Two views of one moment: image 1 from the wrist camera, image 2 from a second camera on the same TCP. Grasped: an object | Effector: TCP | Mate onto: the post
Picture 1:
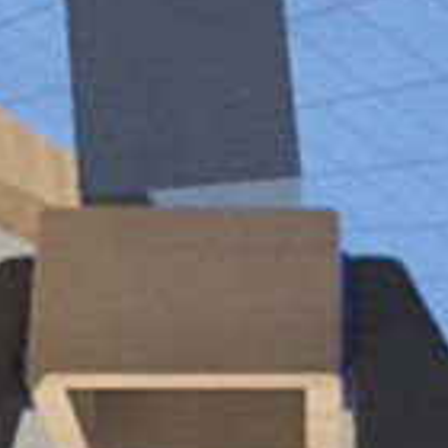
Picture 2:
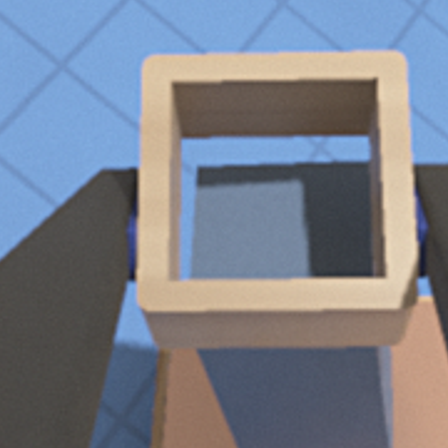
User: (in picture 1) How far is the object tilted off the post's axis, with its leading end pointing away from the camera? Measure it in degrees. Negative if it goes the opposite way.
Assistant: 9.6
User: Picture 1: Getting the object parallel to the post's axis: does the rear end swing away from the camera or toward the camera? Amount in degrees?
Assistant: Away, 9.6°
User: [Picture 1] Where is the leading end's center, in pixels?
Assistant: (198, 267)
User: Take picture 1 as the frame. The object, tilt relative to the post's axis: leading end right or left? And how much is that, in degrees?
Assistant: Right, 6.4°
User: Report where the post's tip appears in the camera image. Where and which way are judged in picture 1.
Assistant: (194, 219)
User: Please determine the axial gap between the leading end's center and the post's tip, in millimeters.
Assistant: 5.4 mm
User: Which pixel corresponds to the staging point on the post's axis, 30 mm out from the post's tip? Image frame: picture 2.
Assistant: (249, 106)
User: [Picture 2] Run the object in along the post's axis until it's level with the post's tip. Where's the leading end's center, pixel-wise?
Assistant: (281, 247)
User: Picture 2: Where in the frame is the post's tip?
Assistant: (281, 241)
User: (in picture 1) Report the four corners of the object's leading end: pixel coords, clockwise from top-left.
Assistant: (36, 204), (340, 204), (338, 322), (76, 322)
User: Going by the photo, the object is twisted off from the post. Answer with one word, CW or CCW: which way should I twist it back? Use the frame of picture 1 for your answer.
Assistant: CW
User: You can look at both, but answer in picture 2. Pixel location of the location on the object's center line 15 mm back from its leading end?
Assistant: (275, 183)
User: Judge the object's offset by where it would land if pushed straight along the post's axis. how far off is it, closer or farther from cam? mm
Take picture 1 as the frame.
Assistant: closer, 0.8 mm
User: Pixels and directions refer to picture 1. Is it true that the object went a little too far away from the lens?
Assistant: No
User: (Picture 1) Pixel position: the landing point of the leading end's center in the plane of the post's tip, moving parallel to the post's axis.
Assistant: (194, 217)
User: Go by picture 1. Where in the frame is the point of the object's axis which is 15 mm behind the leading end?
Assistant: (193, 407)
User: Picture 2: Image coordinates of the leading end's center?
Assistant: (276, 226)
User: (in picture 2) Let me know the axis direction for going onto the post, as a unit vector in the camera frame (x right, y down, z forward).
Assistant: [0.14, 0.52, 0.84]
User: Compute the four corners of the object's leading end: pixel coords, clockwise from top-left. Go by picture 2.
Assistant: (156, 115), (393, 111), (405, 346), (151, 349)
